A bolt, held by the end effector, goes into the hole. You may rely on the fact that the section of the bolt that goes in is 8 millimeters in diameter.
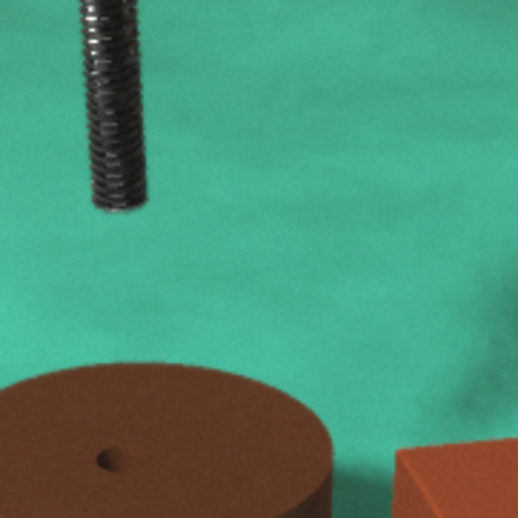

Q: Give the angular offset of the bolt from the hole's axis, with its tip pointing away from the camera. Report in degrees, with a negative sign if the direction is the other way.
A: 2
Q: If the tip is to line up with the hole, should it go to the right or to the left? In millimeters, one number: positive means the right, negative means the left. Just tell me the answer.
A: 0.5
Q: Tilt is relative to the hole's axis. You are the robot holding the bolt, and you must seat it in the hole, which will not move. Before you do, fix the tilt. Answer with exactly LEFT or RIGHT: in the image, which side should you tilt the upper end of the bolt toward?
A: RIGHT
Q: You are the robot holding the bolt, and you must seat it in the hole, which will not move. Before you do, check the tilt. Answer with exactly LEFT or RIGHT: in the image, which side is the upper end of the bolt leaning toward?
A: LEFT
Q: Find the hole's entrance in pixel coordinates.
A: (124, 459)
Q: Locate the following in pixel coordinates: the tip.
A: (120, 203)
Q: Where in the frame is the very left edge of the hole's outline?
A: (95, 459)
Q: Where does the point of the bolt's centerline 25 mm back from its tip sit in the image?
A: (110, 30)
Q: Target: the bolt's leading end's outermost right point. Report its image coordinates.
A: (148, 201)
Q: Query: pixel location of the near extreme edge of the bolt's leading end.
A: (120, 214)
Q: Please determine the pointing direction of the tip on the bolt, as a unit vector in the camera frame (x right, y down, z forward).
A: [0.04, 0.90, 0.44]
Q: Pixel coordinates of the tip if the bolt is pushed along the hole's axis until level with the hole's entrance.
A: (120, 463)
